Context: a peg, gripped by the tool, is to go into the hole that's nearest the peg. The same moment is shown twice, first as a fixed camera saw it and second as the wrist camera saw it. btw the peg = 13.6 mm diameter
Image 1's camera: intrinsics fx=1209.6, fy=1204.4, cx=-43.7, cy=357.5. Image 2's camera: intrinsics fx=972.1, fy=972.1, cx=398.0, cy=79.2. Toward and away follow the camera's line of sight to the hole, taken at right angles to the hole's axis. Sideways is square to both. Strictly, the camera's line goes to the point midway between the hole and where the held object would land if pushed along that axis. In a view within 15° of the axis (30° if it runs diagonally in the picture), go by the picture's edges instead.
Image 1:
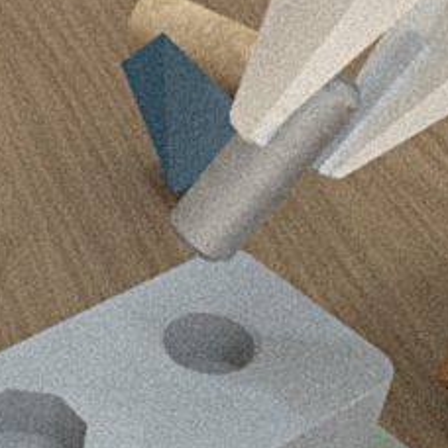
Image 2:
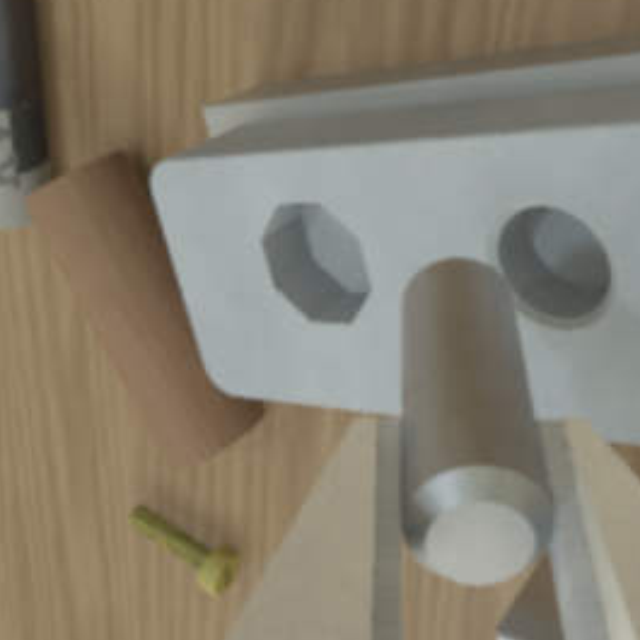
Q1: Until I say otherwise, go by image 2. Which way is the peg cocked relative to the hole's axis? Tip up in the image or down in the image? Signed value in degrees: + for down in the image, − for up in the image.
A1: -27
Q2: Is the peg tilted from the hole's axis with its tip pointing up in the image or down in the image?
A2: up
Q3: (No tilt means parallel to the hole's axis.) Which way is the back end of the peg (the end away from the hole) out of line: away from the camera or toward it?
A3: Toward it
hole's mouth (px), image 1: (209, 338)
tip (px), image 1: (194, 243)
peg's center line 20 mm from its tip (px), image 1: (267, 156)
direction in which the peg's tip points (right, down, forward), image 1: [-0.52, 0.69, 0.51]
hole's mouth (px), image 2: (549, 266)
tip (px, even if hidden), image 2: (456, 296)
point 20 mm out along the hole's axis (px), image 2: (481, 335)
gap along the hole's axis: 20 mm
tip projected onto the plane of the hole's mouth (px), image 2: (527, 230)
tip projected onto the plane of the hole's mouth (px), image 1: (181, 326)
